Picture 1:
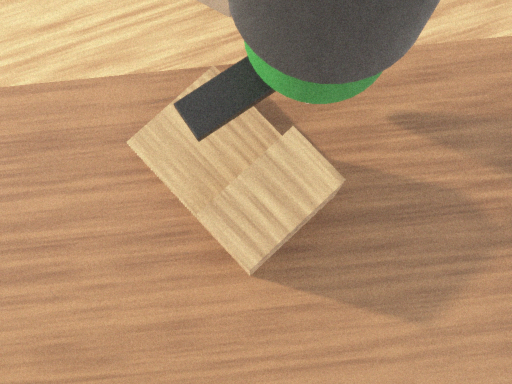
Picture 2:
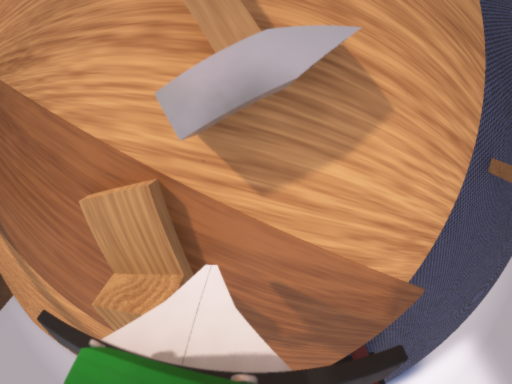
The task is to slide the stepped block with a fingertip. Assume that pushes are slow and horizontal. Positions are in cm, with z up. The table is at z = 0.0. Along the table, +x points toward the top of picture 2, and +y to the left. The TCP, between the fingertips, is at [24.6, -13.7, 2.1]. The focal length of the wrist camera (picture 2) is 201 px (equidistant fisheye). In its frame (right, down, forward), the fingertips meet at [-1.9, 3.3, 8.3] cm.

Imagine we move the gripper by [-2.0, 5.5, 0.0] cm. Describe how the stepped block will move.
It slides along with almost no turn.

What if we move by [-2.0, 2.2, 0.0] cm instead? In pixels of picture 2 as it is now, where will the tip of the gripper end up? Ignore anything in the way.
[177, 291]
